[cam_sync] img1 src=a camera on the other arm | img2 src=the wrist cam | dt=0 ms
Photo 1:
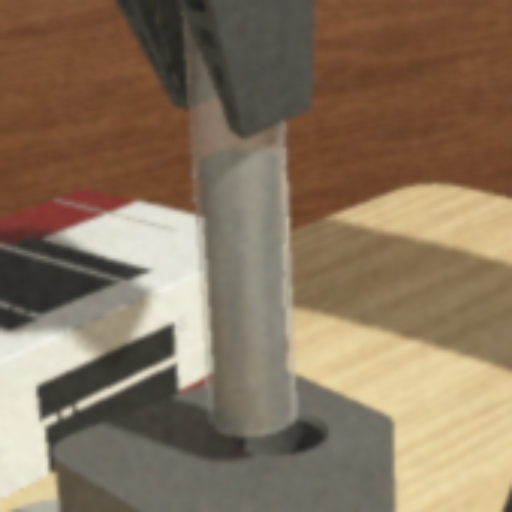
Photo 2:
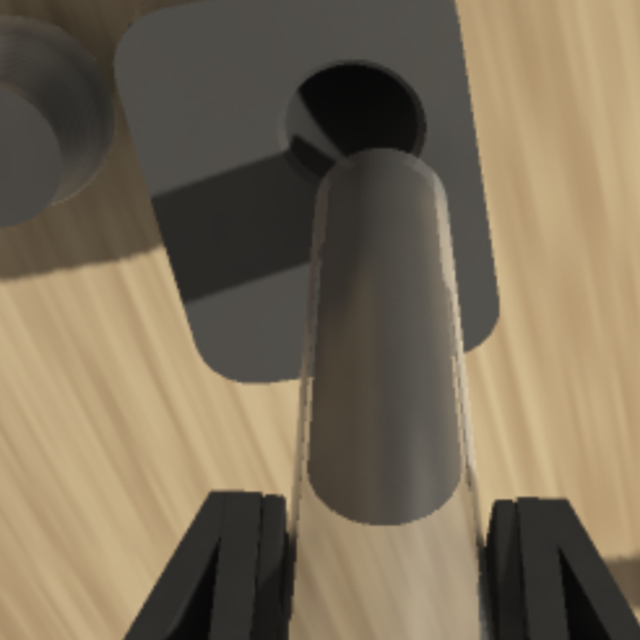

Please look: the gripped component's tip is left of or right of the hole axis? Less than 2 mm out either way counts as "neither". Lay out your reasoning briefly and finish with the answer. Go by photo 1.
Leading end at (253, 420), hole at (278, 433)
Gap along the axis ≈ 6.6 mm
Pushed straight in, it lands at (254, 450)
Its miss has a component of 25.1 px left
Scale that way ≈ 5.05 px/mm
Offset = 25.1 / 5.05 = 5.0 mm
=> Left
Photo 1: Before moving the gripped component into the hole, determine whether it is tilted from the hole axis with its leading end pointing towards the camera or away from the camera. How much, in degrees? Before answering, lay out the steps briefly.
If it were straight, the gripped component would be seen about 64° from end-on
It's seen about 64° from end-on
Its tail end leans 64 - 64 = 0°
=> 0 degrees
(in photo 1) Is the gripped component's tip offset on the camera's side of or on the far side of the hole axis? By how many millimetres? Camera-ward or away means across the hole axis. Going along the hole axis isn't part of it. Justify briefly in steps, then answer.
Photo 1: leading end at (253, 420), hole at (278, 433)
Photo 2: leading end at (381, 204), hole at (351, 128)
Let g be the gap along the axis, d the offset away from photo 1's camera, and s the offset to the right in photo 1
s ≈ -5.0 mm
In photo 1 it looks 2.7 mm out along the axis: 0.9 g + 0.44 d = 2.7
In photo 2 it looks 4.4 mm across the axis (right is positive): -0.9 d + 0.43 s = 4.4
Solving: g = 6.6 mm, d = -7.3 mm
=> 7.3 mm to the camera's side
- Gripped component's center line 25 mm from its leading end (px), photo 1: (246, 301)
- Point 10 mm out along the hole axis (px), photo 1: (276, 387)
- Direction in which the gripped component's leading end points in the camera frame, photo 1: [0.06, 0.93, 0.36]
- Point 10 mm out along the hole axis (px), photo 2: (349, 161)
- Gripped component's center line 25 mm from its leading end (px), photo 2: (382, 307)
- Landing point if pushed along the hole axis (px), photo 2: (381, 181)
